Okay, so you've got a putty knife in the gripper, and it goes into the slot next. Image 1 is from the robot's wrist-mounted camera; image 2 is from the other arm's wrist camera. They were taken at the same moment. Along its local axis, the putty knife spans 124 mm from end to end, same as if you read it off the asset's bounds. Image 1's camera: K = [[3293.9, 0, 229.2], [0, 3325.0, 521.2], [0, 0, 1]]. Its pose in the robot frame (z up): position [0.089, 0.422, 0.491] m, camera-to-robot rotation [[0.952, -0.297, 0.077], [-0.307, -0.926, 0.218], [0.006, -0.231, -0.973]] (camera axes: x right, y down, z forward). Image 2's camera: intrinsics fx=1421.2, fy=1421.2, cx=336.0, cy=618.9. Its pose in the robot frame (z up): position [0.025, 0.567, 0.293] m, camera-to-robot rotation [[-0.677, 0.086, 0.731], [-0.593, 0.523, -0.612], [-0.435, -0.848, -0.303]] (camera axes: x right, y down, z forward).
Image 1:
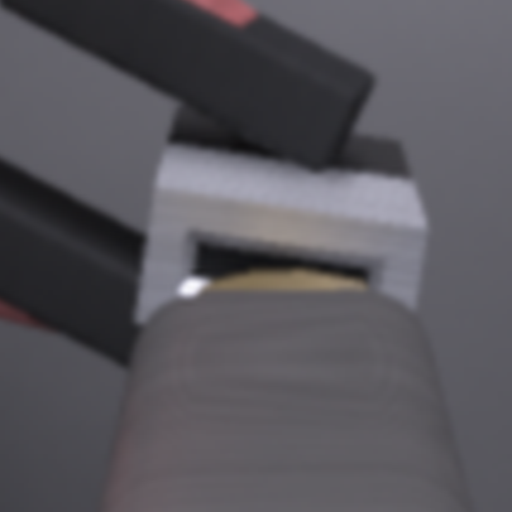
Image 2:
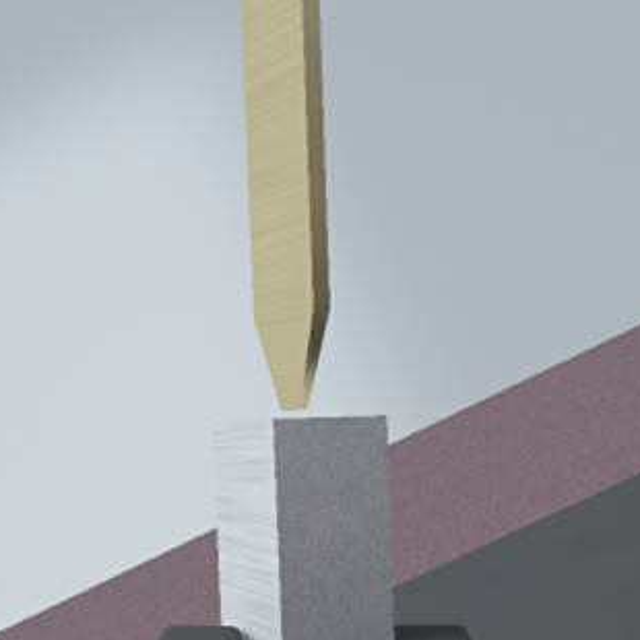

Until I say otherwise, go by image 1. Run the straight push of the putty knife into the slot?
Not yet. Twist the putty knife 9.7 degrees clockwise, as seen from its tail end. Then push it straight in.
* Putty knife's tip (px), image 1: [281, 277]
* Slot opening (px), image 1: [281, 275]
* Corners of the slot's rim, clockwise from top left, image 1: [196, 242], [371, 269], [365, 309], [190, 282]
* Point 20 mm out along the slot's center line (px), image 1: [281, 325]
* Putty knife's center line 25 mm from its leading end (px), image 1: [282, 342]
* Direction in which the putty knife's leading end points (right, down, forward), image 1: [0.01, -0.23, 0.97]
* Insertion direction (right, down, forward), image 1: [0.01, -0.23, 0.97]
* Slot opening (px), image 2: [294, 419]
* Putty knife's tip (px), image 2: [294, 410]
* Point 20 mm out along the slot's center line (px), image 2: [285, 177]
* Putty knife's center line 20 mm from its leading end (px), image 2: [285, 167]
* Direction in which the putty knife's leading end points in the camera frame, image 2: [0.03, 0.99, 0.13]
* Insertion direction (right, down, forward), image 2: [0.03, 0.99, 0.13]
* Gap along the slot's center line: 0.8 mm
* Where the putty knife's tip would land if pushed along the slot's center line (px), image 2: [294, 419]
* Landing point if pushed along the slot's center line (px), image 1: [281, 275]
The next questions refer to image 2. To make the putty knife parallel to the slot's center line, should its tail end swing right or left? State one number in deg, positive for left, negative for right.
0.0
